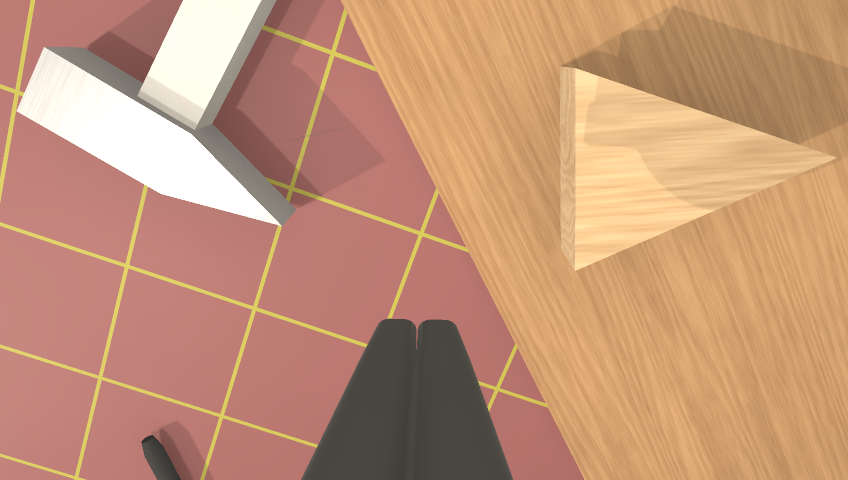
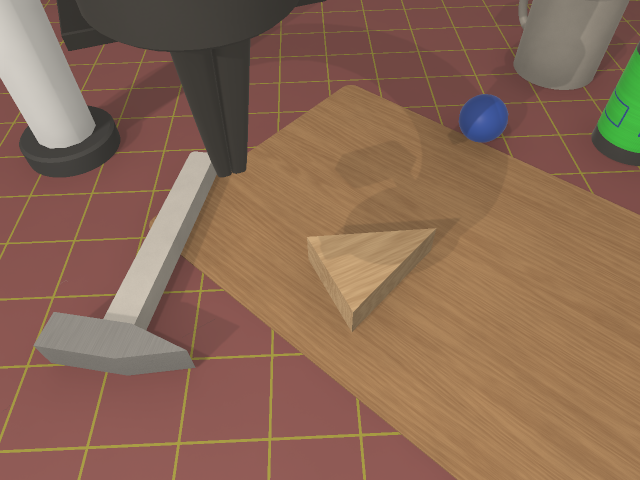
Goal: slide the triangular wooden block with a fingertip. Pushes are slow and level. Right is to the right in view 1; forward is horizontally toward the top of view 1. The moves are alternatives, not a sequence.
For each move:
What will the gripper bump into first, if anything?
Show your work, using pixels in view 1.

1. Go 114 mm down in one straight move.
Path of the gripper's tip: (417, 350) to (424, 203)
Height above the table: 155 mm to 41 mm
Nothing is in the way.
Answer: Nothing

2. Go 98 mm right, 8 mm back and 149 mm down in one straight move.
Path of the gripper's tip: (417, 350) to (669, 203)
Height above the table: 155 mm to 6 mm
After 151 mm, a finger hits the triangular wooden block at (644, 228).
Answer: The triangular wooden block

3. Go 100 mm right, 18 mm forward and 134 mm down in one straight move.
Path of the gripper's tip: (417, 350) to (696, 144)
Height above the table: 155 mm to 20 mm
After 158 mm, a finger hits the triangular wooden block at (680, 165).
Answer: The triangular wooden block

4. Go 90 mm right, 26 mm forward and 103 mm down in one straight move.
Path of the gripper's tip: (417, 350) to (705, 133)
Height above the table: 155 mm to 52 mm
Nothing is in the way.
Answer: Nothing
